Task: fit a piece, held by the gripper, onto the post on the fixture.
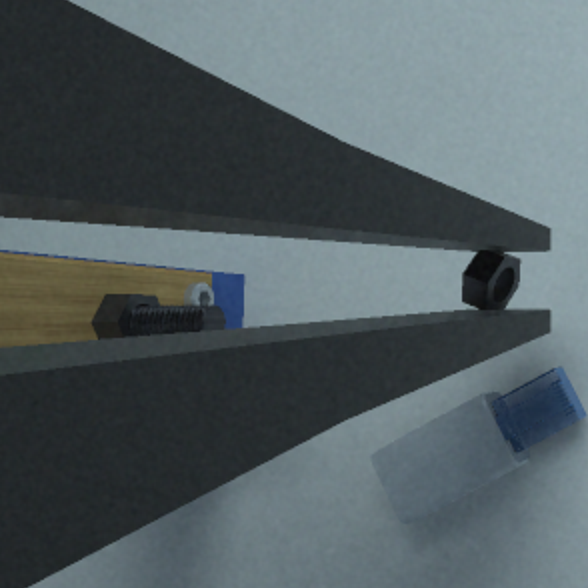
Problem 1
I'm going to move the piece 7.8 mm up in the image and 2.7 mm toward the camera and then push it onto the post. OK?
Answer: No. That move goes the wrong way. Tilt the piece's tail end 20° up in the image and 10° away from the camera, pivoting on its leading end. Shift the piece 7.8 mm down in the image and 2.7 mm toward the camera. Then push it straight on.
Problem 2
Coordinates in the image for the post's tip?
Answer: [215, 322]
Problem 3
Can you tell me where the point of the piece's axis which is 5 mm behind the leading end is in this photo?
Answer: [503, 284]
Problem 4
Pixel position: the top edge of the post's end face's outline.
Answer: [215, 305]
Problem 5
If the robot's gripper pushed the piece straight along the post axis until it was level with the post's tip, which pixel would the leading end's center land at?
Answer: [226, 277]
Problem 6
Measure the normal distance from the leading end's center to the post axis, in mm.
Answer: 8.2
